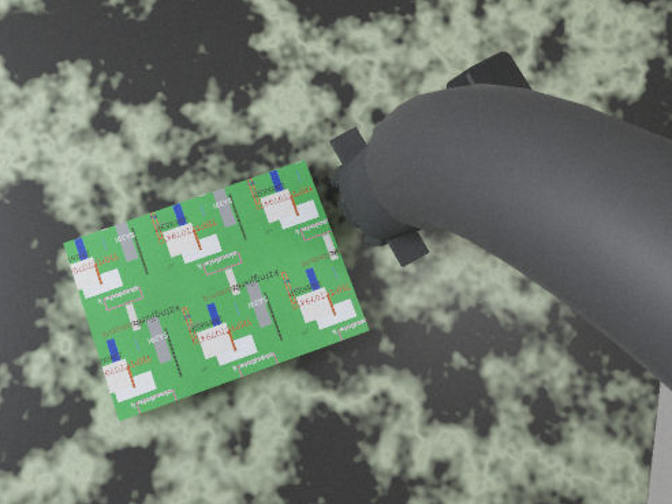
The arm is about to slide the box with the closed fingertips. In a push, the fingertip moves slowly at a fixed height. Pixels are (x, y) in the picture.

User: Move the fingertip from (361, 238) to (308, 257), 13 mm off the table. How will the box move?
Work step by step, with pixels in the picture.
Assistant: In the picture, it goes mostly left.
The center of mass is at (214, 286).
The push's line passes through the center of mass.
Pushing left, through the center of mass, slides it with almost no turn.
Answer: It slides along with almost no turn.
